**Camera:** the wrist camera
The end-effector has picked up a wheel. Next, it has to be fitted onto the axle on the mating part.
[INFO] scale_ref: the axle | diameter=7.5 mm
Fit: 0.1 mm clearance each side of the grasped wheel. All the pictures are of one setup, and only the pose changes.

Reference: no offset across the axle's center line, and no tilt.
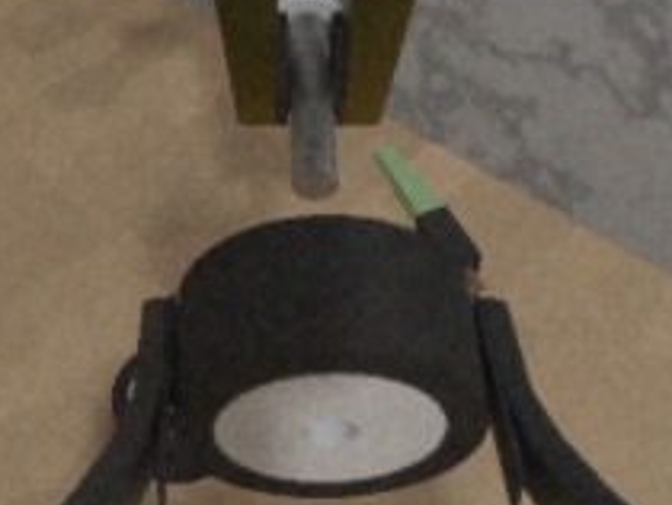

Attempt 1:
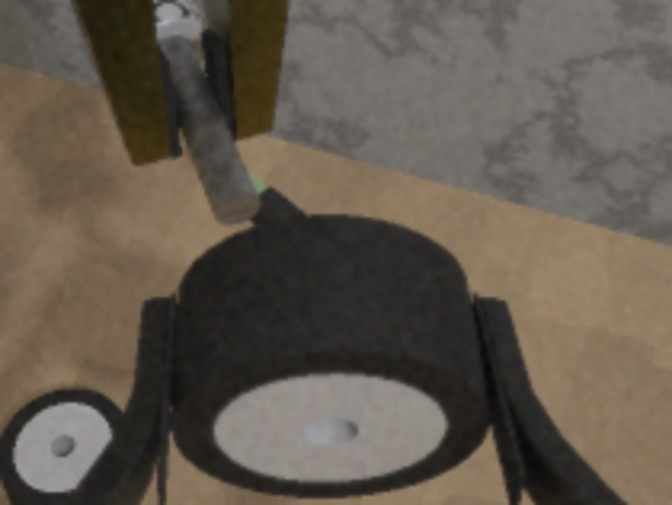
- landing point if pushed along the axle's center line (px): (278, 201)
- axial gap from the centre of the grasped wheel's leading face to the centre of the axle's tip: 18.3 mm

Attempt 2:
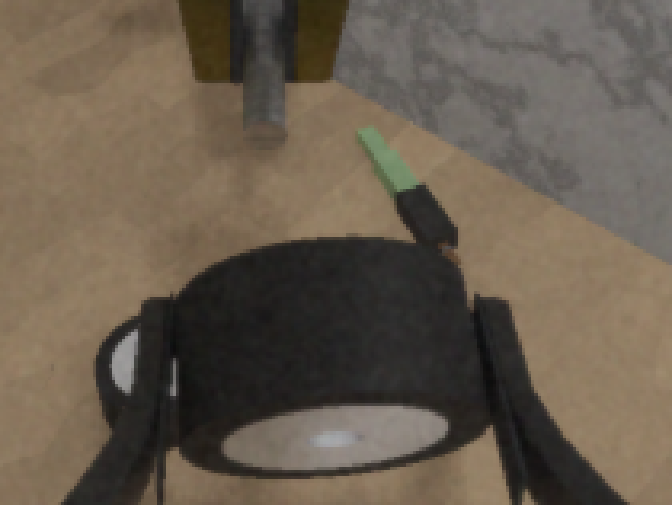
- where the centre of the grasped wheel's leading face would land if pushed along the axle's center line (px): (308, 125)
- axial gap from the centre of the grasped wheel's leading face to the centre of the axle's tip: 32.5 mm

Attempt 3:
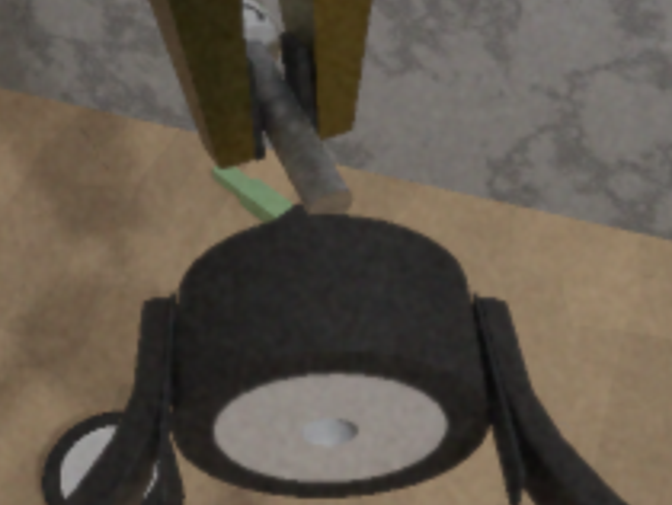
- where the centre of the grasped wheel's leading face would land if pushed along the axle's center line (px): (284, 223)
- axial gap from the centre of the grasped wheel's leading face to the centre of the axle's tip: 14.2 mm

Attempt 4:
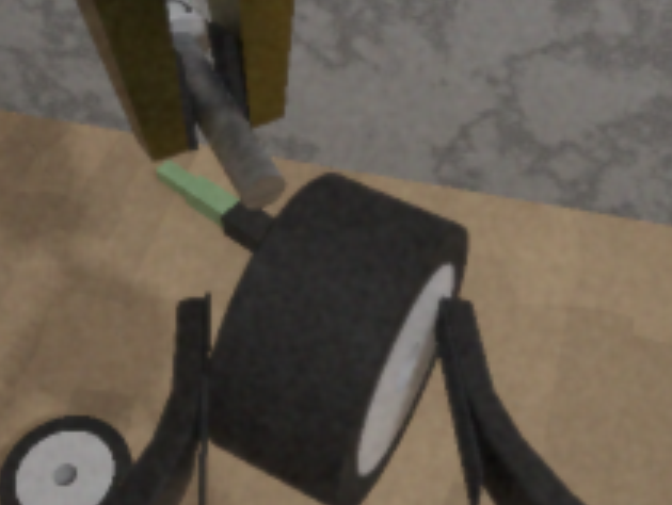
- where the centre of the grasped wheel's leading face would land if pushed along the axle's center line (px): (223, 212)
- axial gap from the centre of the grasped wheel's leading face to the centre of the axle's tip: 18.7 mm
